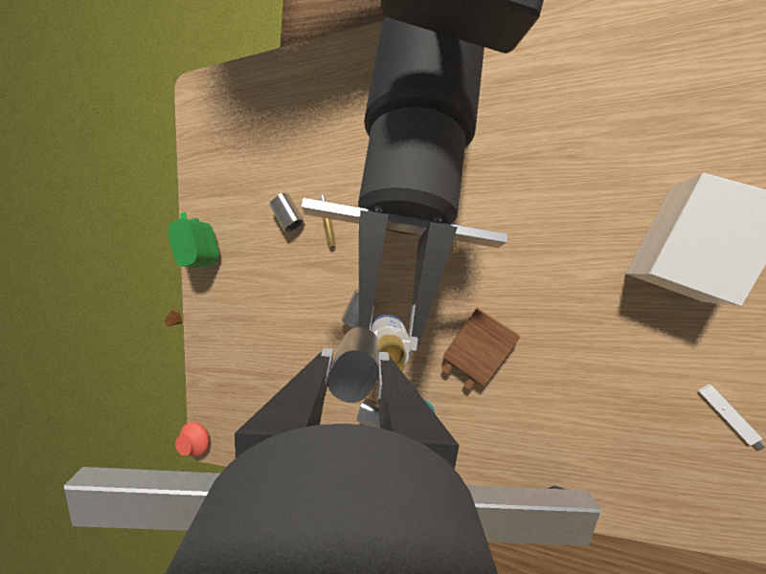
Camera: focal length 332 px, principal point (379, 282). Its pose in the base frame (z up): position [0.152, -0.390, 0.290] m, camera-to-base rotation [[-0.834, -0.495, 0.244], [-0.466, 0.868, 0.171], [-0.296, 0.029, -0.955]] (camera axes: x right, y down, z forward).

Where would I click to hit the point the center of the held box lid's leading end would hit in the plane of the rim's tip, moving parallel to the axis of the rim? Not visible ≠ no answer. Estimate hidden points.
(358, 347)
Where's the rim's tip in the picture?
(390, 360)
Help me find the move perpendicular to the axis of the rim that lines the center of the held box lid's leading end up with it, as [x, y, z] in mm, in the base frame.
[-16.2, -1.1, -5.8]
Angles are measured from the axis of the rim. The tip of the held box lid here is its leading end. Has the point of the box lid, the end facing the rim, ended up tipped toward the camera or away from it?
Toward the camera
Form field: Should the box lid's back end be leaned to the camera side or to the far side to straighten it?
The back end should be leaned 1.7° to the camera side.
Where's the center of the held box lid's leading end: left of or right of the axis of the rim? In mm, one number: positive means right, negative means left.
-15.3
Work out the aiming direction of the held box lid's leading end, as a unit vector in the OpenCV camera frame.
[0.01, -0.16, 0.99]
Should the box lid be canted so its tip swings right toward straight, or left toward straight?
Left
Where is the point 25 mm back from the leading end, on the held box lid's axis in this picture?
(354, 371)
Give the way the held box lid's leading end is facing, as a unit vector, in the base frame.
[0.31, 0.02, -0.95]
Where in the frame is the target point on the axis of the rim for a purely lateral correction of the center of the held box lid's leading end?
(391, 362)
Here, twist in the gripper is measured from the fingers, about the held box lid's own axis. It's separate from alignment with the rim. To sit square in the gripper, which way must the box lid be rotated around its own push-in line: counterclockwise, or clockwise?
It must be rotated counterclockwise, by 24.8 degrees.
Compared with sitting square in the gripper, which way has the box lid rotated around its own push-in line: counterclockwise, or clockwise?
It has rotated clockwise, by 24.8 degrees.
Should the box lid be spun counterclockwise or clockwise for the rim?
Counterclockwise
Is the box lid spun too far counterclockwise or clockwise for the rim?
Clockwise
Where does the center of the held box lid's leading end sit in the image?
(358, 348)
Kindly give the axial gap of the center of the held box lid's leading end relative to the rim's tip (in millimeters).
2.7 mm
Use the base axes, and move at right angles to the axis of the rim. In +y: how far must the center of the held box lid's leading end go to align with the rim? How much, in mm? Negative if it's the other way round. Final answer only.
-1.1
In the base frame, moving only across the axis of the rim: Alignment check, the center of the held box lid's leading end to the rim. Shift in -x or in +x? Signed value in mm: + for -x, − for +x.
+16.2
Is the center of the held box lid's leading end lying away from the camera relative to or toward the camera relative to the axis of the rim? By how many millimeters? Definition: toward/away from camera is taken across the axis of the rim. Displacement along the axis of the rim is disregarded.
Toward, 7.8 mm
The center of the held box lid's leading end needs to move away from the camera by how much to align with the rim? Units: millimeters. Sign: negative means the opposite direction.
+7.8
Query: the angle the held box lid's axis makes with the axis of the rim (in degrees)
3.0°
